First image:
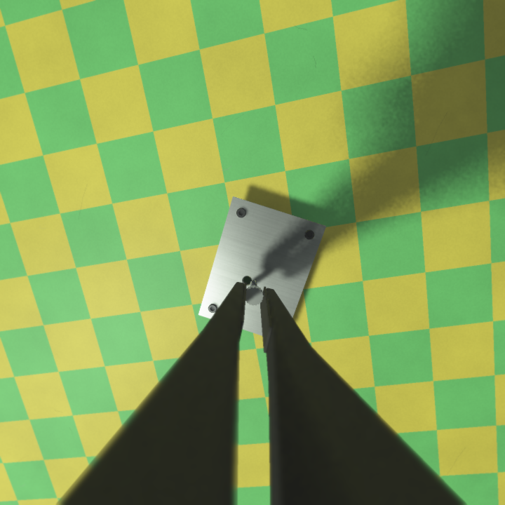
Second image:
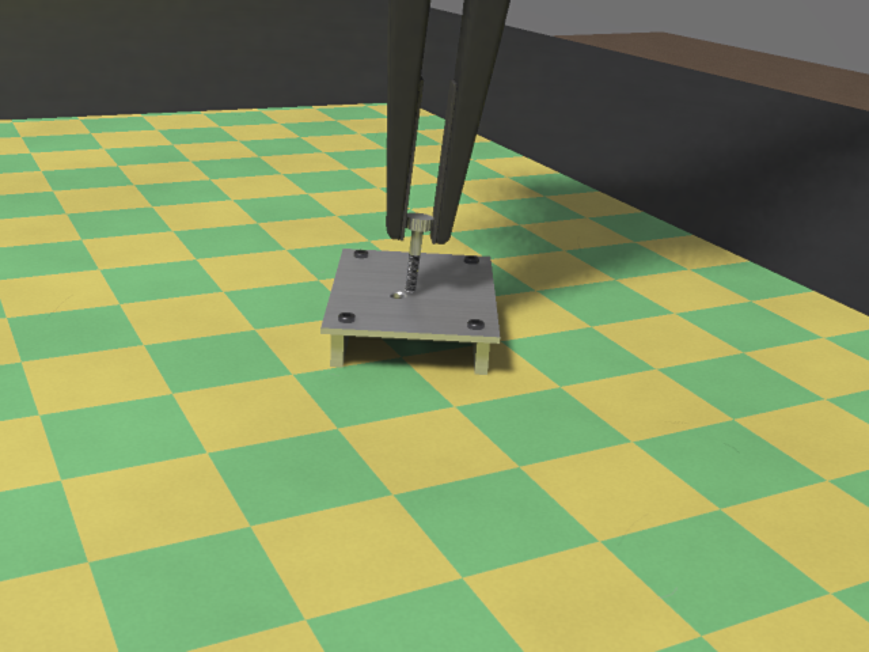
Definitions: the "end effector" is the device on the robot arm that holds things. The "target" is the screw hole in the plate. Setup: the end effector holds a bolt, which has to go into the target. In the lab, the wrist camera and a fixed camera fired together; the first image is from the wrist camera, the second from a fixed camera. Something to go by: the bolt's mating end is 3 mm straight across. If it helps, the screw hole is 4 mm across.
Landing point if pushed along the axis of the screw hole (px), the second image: (409, 295)
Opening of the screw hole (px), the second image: (397, 295)
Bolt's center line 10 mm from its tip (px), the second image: (414, 252)
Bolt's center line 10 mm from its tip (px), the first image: (253, 289)
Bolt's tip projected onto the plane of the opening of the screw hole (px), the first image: (253, 282)
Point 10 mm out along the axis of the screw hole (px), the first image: (244, 287)
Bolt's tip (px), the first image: (253, 282)

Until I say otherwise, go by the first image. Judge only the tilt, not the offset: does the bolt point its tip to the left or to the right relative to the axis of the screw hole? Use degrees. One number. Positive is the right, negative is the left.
-4

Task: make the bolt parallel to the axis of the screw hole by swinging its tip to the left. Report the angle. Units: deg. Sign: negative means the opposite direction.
-4
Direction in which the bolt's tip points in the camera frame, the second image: [-0.13, 0.93, 0.33]
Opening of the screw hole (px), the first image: (247, 280)
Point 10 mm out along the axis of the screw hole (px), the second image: (399, 257)
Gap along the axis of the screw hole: 1 mm
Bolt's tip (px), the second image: (409, 290)

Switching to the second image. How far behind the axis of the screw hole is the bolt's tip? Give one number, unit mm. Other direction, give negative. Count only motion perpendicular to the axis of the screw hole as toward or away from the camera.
0
